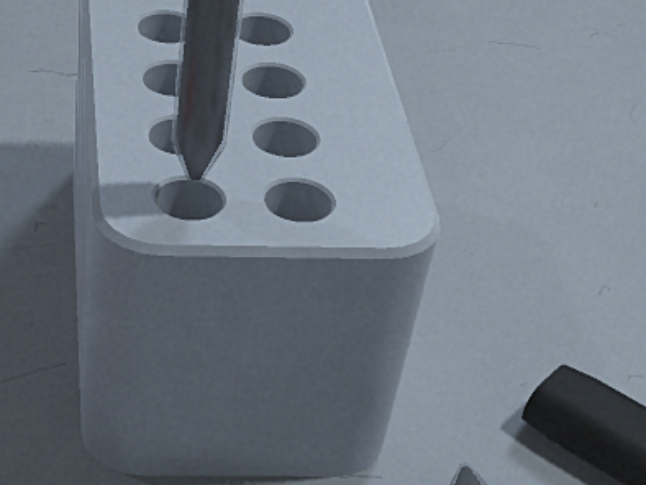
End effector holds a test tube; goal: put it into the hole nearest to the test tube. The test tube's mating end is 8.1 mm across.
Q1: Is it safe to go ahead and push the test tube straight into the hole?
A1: Yes. It's lined up and straight, so slide it straight in.
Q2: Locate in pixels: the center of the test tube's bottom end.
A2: (194, 181)
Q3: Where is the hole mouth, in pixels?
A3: (189, 197)
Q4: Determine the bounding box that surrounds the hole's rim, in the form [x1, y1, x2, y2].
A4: [154, 177, 223, 218]
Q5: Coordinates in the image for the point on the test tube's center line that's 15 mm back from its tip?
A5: (203, 95)
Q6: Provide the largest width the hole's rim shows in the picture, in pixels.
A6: 69
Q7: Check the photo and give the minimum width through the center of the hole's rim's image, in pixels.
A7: 41
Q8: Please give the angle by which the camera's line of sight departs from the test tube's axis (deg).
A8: 54.4
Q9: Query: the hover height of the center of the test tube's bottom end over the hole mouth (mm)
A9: 3
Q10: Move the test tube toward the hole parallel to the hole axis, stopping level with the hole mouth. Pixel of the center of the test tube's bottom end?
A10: (192, 196)
